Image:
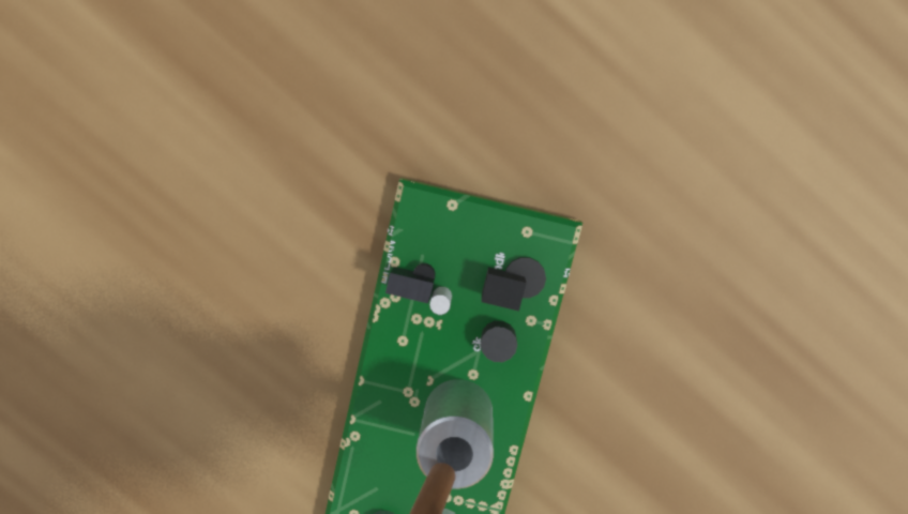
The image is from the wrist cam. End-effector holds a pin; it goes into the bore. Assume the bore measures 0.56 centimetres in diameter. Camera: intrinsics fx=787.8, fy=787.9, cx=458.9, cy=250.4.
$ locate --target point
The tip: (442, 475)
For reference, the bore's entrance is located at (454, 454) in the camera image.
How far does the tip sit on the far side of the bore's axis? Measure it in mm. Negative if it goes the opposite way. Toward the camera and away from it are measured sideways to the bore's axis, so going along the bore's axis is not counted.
+3
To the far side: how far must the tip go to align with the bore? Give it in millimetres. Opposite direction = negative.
-3
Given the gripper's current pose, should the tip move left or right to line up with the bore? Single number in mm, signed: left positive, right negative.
-1
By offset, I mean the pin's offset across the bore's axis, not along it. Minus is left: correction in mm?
1 mm
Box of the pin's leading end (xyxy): [429, 462, 455, 488]
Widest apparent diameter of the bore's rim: 37 px
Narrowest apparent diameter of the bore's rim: 35 px
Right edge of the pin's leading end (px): (455, 477)
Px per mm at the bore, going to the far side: 6.3
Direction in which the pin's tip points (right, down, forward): [0.17, -0.16, 0.97]
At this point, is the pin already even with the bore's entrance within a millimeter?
Yes
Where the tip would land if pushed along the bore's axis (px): (442, 474)
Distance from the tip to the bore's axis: 4 mm
